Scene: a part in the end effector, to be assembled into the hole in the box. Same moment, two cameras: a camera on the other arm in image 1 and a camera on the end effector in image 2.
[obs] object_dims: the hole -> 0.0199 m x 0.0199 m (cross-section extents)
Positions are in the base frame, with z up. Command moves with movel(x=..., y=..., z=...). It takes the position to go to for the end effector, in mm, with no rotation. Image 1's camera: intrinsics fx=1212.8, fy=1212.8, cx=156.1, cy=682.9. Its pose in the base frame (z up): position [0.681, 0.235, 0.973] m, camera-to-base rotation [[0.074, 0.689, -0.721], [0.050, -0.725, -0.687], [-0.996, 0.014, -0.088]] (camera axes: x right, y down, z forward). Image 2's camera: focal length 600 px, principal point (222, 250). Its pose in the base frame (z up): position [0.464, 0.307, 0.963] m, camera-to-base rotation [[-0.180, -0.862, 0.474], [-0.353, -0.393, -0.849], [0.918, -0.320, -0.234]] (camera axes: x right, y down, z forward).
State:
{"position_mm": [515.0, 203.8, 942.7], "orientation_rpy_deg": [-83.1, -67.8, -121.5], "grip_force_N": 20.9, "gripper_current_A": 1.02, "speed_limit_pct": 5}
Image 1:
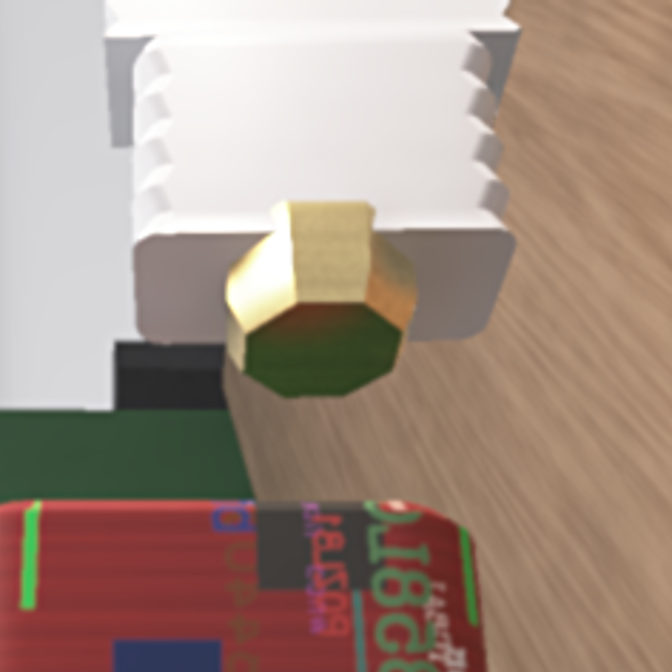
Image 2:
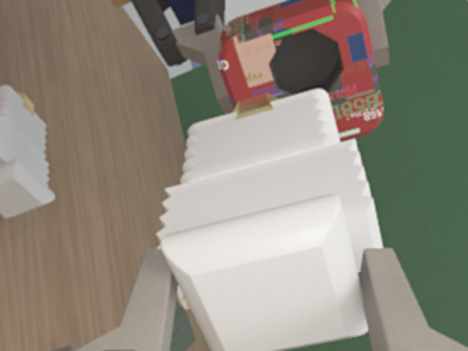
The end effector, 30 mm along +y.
movel(x=515.0, y=233.8, z=942.7)

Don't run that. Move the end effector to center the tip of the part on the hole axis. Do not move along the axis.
movel(x=514.4, y=204.1, z=957.5)
